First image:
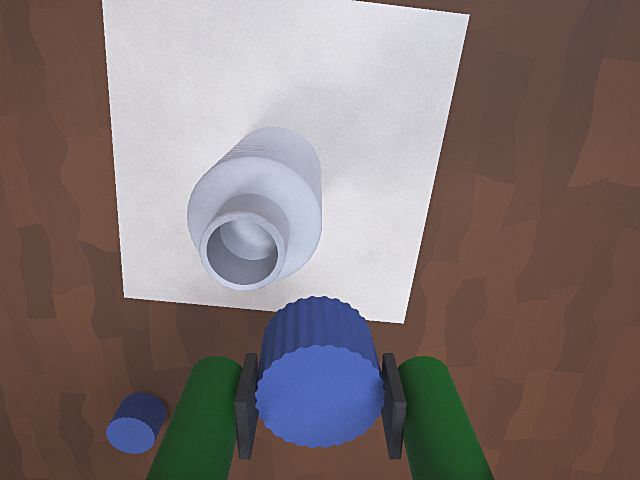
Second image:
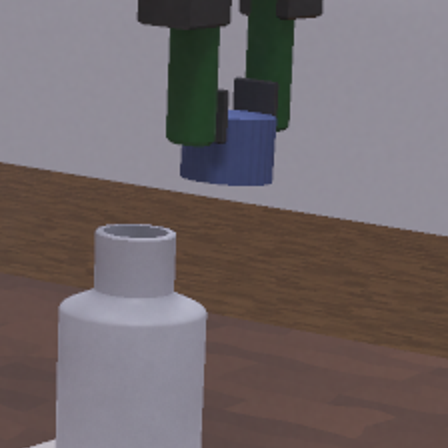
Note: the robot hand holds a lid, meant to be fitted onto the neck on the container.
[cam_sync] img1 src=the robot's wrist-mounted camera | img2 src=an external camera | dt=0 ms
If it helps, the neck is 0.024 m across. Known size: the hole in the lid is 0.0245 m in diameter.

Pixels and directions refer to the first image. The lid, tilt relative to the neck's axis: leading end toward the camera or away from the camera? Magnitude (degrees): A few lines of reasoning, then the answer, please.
Leading end at [317, 343]
10 mm back along its center line: [318, 369]
If it were straight, that would be at [316, 369]
The difference has a component of 0.3 px toward the camera
At about 3.48 px/mm, that's 0.3 / 3.48 = 0.1 mm
Its rear end leans asin(0.1 / 10) = 1° that way, so its leading end points away from the camera
Answer: Away, 1°
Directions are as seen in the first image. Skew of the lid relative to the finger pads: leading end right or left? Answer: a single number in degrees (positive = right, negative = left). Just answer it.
-3
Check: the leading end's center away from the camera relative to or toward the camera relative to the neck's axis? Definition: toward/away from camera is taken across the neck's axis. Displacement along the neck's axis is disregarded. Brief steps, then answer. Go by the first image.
The first image: leading end at [317, 343], neck at [242, 253]
The second image: leading end at [226, 179], neck at [136, 231]
Let g be the gap along the axis, d the offset away from the first image's camera, and s the offset to the right in the first image
s ≈ 23.8 mm
In the first image it looks 14.3 mm out along the axis: 0.44 g + 0.88 d - 0.2 s = 14.3
In the second image it looks 17.2 mm out along the axis: 0.98 g - 0.13 d + 0.14 s = 17.2
Solving: g = 16.0 mm, d = 13.7 mm
Answer: Away
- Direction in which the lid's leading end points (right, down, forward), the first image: [-0.04, -0.38, 0.93]
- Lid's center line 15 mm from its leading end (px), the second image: [229, 130]
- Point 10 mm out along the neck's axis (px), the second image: [137, 198]
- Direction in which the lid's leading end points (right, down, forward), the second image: [-0.09, 0.97, 0.22]
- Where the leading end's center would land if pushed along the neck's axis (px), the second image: [223, 230]
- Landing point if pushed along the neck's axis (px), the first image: [317, 310]
